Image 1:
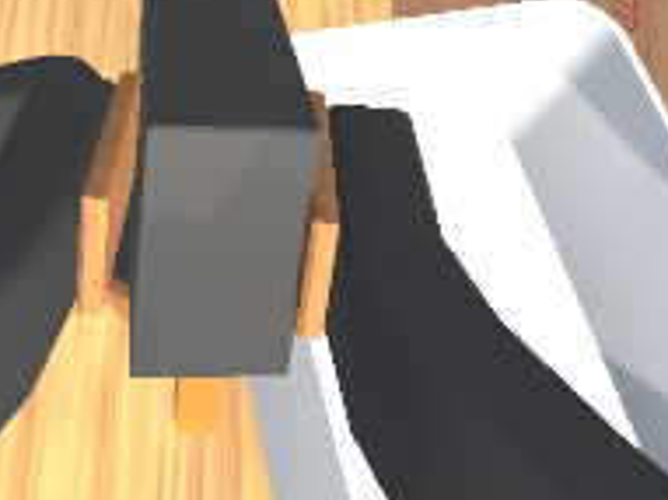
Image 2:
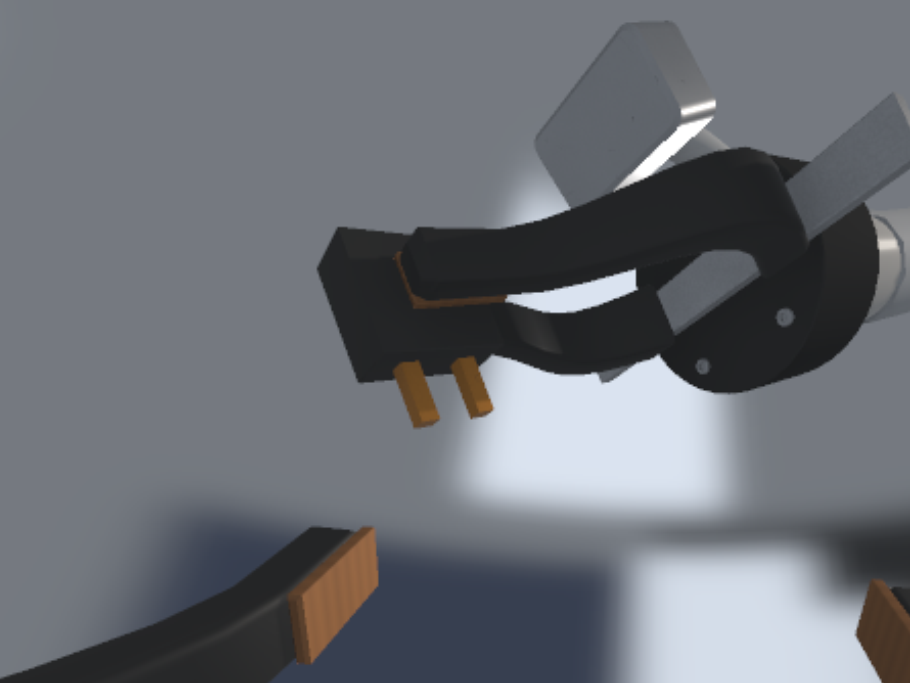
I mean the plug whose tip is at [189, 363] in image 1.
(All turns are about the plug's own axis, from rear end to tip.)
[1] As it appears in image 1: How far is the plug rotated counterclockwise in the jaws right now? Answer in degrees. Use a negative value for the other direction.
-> 8
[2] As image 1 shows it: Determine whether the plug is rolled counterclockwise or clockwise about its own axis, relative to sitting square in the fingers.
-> counterclockwise
